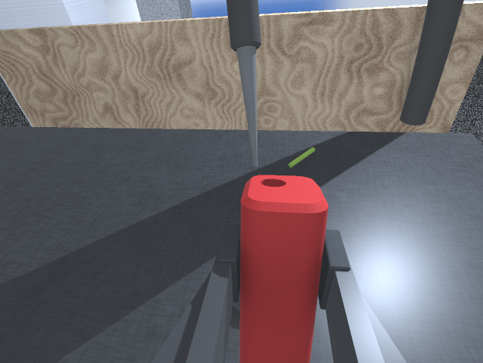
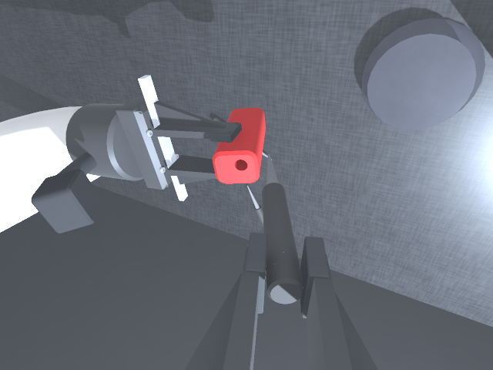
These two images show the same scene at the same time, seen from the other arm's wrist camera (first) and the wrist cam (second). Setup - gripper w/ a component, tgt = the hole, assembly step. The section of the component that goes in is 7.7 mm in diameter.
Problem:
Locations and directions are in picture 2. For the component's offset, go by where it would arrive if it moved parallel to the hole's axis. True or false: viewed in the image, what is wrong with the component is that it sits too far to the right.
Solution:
True
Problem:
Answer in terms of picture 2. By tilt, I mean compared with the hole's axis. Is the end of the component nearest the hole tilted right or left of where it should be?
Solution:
left
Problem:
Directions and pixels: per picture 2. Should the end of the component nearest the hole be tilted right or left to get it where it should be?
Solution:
right
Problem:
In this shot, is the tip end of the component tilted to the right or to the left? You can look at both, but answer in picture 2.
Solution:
It's tilted to the left.
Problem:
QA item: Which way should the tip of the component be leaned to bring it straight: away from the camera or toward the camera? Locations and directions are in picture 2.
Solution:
The tip should be leaned 8° toward the camera.
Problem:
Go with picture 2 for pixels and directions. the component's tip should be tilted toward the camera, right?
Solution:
yes
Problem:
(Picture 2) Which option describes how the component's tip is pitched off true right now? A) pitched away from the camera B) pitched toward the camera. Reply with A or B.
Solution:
A
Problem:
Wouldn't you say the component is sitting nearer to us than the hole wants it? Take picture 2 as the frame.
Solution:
Yes
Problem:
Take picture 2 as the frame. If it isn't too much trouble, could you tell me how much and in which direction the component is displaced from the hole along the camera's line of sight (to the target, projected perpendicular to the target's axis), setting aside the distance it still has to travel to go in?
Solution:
11.8 mm toward the camera
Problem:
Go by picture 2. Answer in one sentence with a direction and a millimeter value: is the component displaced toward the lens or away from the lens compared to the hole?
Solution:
It is displaced 11.8 mm toward the lens.
